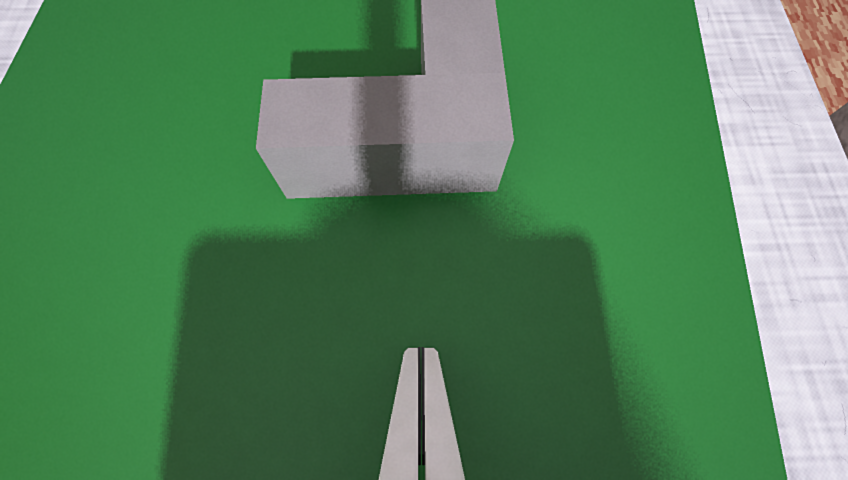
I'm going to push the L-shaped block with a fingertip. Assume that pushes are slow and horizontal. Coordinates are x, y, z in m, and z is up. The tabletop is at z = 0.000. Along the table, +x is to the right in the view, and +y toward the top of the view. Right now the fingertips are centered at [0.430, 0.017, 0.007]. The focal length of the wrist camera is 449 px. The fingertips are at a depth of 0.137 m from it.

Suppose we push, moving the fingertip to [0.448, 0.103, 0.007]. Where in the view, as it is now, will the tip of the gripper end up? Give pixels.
[469, 117]

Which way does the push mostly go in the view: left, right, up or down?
up

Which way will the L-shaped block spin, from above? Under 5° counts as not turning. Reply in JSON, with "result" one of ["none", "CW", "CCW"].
{"result": "CCW"}

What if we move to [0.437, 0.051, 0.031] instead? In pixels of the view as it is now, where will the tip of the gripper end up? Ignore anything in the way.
[443, 218]
